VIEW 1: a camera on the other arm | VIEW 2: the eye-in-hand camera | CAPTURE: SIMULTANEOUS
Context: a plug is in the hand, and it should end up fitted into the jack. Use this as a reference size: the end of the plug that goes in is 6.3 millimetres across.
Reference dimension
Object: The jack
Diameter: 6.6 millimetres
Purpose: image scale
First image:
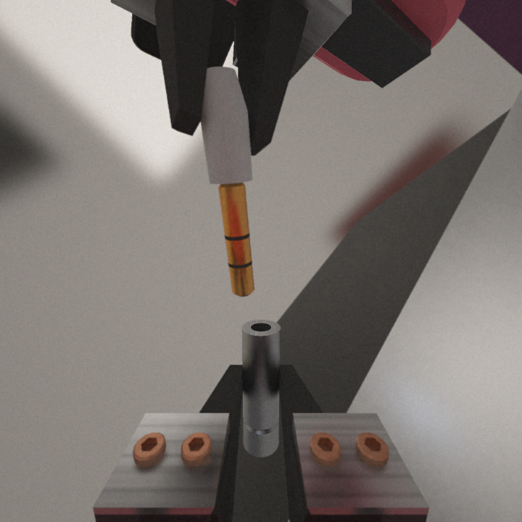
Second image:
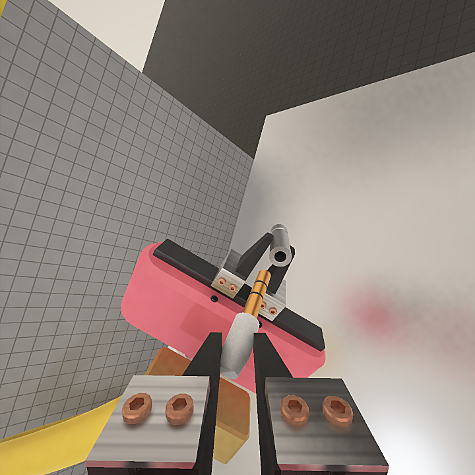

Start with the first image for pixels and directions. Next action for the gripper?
Swing the plug's tail end 4° right and 15° to the far side, pivoting on its tip. Move the plug 5.2 mm right and 6.7 mm to the far side. Then slide it straight in.
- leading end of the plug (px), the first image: (243, 292)
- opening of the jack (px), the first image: (261, 327)
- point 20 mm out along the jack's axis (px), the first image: (260, 265)
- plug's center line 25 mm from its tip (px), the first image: (233, 203)
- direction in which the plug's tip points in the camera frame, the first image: [0.07, 0.91, 0.40]
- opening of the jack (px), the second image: (280, 256)
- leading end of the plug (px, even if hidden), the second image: (265, 273)
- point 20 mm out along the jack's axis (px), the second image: (281, 275)
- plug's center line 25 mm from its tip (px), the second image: (250, 311)
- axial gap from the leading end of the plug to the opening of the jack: 13.3 mm
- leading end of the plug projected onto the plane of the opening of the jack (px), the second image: (265, 261)
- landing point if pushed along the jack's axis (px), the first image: (243, 337)
